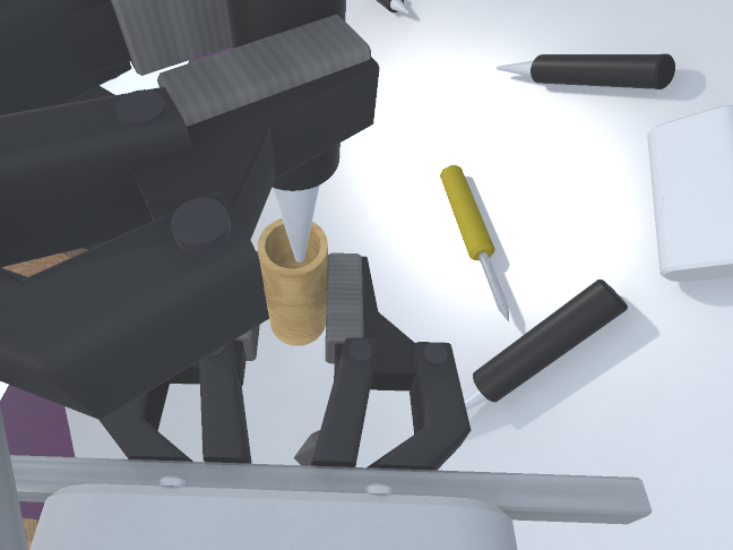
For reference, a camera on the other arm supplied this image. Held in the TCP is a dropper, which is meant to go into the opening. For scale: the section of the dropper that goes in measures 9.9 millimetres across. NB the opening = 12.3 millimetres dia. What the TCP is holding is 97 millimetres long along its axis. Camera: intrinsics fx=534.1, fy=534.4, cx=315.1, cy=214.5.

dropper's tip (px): [299, 258]
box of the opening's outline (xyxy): [264, 222, 320, 268]
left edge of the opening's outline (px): [264, 246]
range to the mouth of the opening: 11.8 cm
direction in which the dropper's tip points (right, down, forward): [0.01, 0.62, 0.79]
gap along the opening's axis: 2.2 mm
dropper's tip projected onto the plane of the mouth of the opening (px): [300, 264]

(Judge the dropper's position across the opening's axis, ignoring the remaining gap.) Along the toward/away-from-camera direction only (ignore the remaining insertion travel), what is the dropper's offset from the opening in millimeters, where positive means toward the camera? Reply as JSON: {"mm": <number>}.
{"mm": 5.1}

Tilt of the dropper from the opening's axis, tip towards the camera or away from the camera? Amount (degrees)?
towards, 1°

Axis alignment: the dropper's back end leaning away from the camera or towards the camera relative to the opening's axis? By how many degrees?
away, 1°
